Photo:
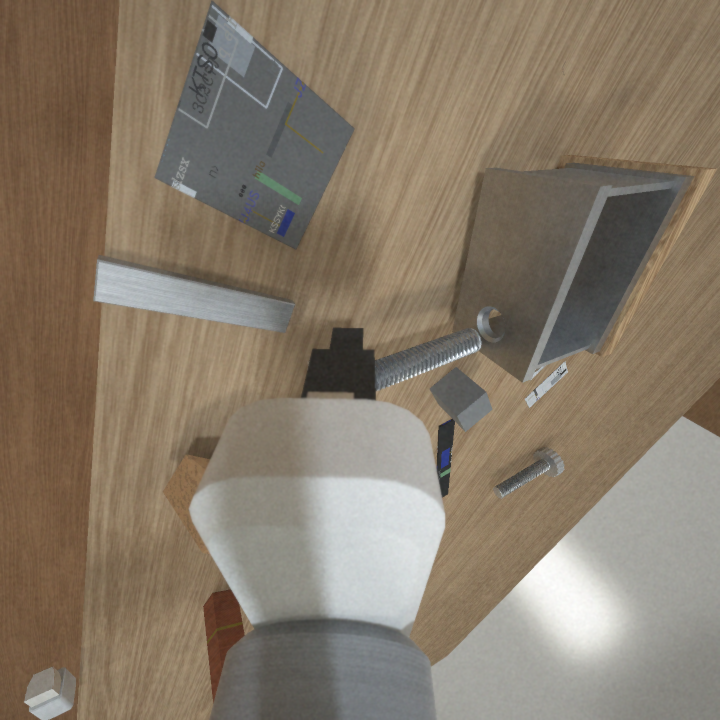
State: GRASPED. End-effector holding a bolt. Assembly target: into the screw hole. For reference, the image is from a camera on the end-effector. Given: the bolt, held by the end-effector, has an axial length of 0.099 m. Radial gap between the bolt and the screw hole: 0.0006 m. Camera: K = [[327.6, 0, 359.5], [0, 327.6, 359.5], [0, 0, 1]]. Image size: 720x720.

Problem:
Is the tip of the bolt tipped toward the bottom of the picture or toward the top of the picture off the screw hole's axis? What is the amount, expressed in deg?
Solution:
Up, 2°
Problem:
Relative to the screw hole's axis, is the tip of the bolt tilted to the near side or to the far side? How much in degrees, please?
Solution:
Far side, 2°
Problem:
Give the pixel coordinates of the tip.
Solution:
[471, 340]
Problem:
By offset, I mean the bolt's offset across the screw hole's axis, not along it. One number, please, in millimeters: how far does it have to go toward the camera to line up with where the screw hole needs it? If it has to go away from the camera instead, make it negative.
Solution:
+13 mm
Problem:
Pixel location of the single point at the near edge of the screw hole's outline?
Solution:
[501, 321]
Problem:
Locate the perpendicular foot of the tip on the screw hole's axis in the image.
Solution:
[483, 326]
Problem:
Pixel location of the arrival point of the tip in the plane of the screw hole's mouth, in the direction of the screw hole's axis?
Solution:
[478, 338]
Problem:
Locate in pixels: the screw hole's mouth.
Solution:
[490, 324]
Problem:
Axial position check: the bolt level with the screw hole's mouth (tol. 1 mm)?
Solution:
No
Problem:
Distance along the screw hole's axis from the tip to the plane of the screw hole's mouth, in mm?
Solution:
5 mm
